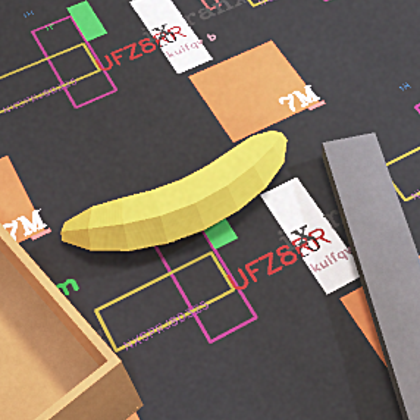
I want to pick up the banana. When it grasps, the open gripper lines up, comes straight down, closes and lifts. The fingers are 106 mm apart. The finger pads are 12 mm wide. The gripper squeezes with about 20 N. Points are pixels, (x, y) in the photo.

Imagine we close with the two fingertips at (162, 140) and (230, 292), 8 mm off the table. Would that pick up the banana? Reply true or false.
true
